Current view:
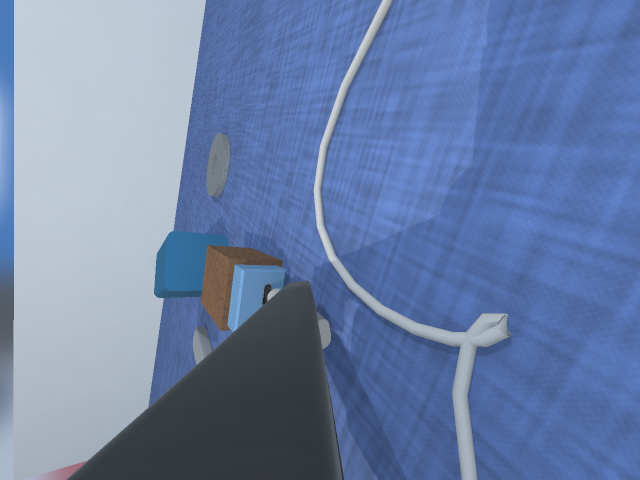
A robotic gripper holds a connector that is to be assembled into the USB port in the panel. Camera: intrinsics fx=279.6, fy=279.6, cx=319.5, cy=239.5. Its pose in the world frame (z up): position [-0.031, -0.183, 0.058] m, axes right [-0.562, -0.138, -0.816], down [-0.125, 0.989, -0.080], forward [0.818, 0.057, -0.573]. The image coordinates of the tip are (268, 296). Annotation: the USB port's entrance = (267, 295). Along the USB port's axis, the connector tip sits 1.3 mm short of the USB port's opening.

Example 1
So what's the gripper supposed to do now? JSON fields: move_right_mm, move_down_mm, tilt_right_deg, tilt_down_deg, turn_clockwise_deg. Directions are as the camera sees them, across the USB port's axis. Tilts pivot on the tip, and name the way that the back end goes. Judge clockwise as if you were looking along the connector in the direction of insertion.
{"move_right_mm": 0.0, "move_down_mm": 0.0, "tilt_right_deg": 0, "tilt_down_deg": 0, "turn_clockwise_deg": 21}

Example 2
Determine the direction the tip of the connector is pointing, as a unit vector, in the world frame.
[1.00, 0.00, 0.00]

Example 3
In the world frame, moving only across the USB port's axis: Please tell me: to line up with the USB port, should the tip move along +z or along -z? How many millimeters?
0 mm

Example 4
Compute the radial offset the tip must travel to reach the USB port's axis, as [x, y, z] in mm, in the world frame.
[0.0, 0.0, 0.0]

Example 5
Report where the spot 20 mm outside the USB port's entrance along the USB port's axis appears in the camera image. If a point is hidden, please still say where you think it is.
(290, 312)

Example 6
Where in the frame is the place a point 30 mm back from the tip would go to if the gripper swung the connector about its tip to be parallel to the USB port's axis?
(308, 324)

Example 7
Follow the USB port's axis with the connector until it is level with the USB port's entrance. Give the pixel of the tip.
(267, 295)
